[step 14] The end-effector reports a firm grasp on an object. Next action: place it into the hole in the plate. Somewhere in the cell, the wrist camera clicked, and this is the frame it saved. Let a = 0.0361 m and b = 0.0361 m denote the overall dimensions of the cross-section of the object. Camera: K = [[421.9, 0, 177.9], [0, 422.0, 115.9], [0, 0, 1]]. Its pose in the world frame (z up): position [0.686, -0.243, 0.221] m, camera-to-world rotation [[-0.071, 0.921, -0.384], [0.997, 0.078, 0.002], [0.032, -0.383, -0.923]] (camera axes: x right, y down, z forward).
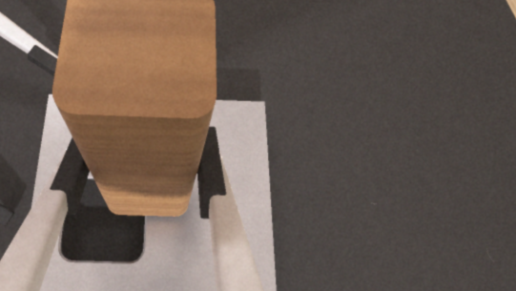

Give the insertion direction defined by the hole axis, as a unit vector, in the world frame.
[0.00, 0.00, -1.00]
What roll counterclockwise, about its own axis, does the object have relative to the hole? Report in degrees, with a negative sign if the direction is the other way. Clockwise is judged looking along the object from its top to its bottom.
0
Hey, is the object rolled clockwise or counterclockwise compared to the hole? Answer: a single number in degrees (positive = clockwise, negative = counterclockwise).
0
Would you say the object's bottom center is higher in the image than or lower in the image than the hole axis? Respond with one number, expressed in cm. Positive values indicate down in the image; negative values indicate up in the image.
-1.8
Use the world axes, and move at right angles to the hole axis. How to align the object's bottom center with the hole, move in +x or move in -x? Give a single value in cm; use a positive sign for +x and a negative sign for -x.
1.9
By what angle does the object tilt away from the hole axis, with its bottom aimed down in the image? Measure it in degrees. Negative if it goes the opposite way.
2
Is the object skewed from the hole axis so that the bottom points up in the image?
No
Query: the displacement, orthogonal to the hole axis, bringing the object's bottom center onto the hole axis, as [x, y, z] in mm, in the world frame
[19.4, -19.1, 0.0]
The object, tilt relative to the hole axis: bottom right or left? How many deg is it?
0°
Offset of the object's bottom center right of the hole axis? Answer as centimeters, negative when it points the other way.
2.0
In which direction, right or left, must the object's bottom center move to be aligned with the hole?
Left
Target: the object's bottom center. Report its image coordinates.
[149, 175]
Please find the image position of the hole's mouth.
[104, 218]
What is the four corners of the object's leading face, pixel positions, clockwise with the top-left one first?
[113, 137], [189, 140], [188, 216], [106, 214]
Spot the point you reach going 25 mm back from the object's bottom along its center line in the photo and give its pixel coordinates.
[147, 158]
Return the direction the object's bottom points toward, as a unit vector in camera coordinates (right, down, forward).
[-0.04, 0.42, 0.91]
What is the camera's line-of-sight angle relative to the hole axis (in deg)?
12
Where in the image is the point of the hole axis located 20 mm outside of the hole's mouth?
[97, 210]
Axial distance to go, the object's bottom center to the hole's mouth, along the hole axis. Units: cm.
Hard to tell from nearly end-on: roughly 0.1 to 2.2 cm. A look from the side would help.
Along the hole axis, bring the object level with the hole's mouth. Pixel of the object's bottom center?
[149, 179]
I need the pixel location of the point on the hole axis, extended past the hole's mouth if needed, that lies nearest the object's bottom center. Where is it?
[101, 215]
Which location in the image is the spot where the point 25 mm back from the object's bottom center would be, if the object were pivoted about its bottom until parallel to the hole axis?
[147, 160]
